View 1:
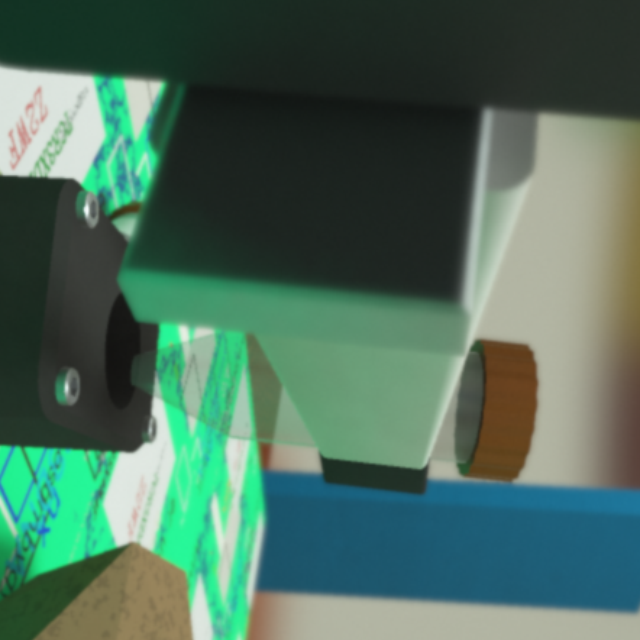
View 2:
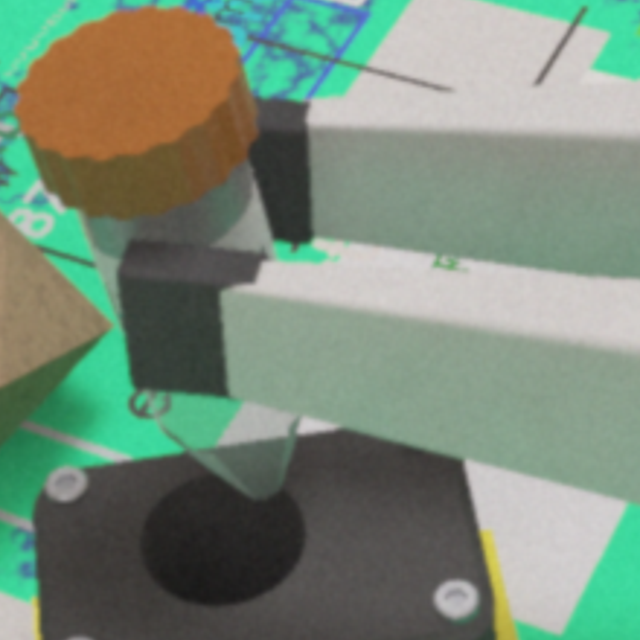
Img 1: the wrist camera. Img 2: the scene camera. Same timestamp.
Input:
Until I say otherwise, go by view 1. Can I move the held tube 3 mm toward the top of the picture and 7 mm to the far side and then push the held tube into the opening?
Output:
Not yet. Swing the held tube's back end 4 degrees toward the top of the picture and 6 degrees to the near side, pivoting on its leading end. Then make that move, and guide it straight in.

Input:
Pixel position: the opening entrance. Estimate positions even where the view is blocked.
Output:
(123, 350)

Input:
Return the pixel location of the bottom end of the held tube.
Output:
(134, 369)

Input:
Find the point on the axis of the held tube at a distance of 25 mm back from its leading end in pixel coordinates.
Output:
(269, 385)

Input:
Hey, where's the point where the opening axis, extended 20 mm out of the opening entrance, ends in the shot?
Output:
(226, 356)

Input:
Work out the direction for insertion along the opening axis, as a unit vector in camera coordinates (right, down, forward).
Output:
[-1.00, -0.05, 0.02]

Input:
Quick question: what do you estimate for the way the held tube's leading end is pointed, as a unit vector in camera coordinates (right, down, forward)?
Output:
[-0.99, -0.11, -0.08]

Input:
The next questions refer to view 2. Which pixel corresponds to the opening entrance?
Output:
(222, 537)

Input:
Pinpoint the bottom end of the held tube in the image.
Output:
(262, 483)

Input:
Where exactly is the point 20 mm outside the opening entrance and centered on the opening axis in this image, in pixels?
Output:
(205, 444)

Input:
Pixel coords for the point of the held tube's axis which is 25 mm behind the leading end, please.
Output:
(221, 360)

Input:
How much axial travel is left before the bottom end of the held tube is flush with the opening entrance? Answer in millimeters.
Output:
4 mm

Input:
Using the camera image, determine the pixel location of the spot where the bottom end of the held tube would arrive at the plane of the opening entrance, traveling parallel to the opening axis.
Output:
(265, 502)

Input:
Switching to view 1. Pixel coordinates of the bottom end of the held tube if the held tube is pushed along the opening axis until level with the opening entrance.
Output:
(111, 368)

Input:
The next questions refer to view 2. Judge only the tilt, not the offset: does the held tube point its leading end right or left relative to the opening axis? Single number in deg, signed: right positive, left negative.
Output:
+6

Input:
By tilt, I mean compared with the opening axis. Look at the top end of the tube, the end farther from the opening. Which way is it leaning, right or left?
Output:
Left

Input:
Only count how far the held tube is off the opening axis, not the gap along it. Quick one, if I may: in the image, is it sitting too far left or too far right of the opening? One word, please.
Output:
right

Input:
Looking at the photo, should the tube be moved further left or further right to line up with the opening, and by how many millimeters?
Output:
Further left, 7 mm
